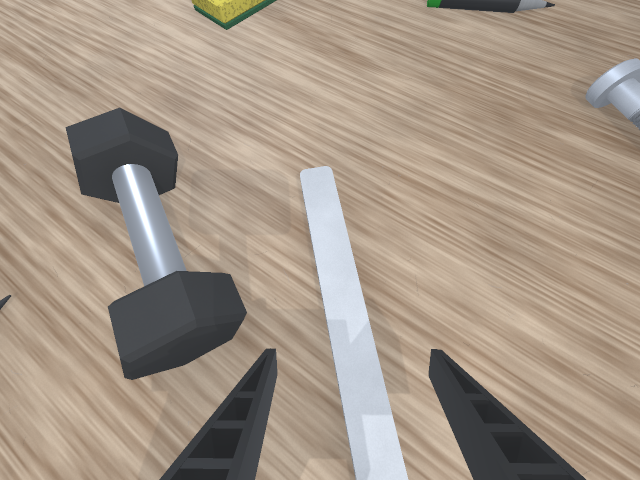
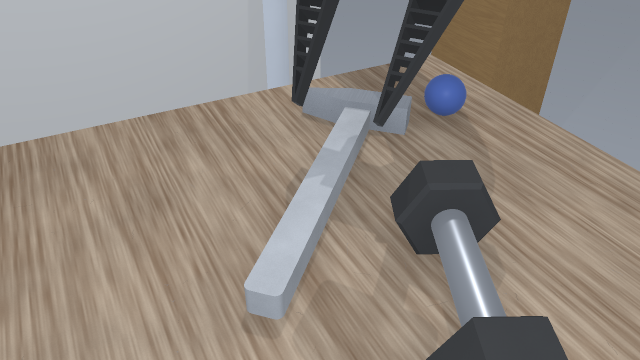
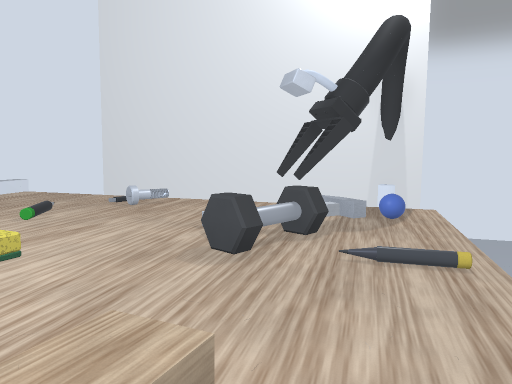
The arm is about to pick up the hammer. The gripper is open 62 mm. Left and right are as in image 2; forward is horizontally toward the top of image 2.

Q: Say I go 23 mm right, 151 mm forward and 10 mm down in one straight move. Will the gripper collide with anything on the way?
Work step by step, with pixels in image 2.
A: Path of the gripper's tip: (336, 113) to (355, 49)
Height above the table: 69 mm to 59 mm
Nothing is in the way.
Answer: No
